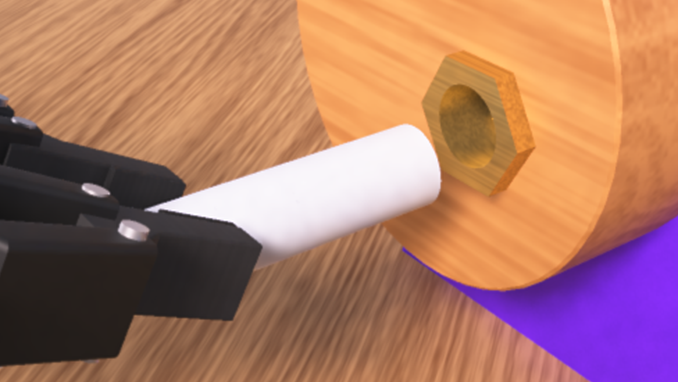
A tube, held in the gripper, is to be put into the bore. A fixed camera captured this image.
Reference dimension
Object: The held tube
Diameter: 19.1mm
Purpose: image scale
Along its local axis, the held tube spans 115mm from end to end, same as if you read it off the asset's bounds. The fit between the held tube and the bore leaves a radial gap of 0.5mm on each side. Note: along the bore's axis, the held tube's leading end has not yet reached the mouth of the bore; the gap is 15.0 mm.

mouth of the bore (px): (466, 126)
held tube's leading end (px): (414, 164)
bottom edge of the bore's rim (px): (480, 167)
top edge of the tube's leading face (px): (401, 125)
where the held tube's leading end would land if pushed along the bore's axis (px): (465, 147)

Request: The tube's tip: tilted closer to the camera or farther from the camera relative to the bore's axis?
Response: closer

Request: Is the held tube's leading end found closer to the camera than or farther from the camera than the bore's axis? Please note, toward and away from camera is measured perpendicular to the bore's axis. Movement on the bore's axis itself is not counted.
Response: farther

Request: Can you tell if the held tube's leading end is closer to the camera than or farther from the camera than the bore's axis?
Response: farther

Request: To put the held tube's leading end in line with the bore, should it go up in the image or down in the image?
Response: up

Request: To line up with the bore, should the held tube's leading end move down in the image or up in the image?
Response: up
